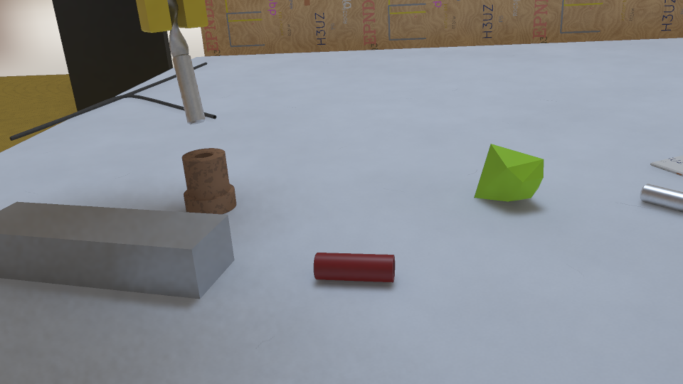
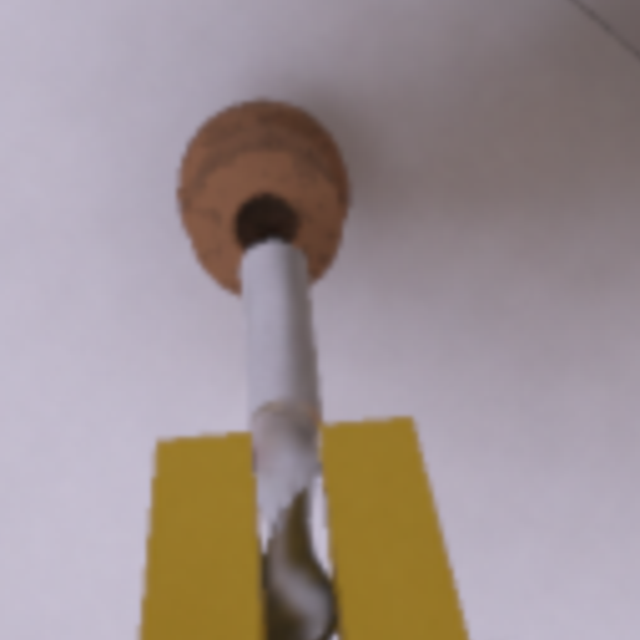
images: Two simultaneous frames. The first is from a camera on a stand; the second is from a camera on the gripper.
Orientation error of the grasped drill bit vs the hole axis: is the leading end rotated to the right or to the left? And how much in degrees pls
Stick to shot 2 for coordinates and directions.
left, 1 deg
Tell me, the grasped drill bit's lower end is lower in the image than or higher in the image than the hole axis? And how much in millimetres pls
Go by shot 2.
lower, 1.2 mm
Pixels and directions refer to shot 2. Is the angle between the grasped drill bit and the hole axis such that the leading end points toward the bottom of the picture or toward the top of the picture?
up
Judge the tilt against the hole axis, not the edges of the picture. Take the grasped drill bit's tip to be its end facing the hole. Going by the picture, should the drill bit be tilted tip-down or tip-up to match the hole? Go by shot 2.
tip-down
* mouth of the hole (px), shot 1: (203, 154)
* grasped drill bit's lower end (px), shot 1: (196, 123)
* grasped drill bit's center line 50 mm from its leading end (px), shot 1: (170, 11)
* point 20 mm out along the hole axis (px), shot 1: (197, 111)
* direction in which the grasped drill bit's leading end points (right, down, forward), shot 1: [0.22, 0.97, 0.06]
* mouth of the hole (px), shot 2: (266, 226)
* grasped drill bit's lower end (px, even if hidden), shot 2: (273, 265)
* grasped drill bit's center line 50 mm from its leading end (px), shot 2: (296, 569)
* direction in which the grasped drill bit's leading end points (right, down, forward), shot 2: [-0.10, -0.54, 0.84]
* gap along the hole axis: 14.5 mm
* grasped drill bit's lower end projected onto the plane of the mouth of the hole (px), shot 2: (271, 236)
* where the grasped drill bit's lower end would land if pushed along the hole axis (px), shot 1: (201, 154)
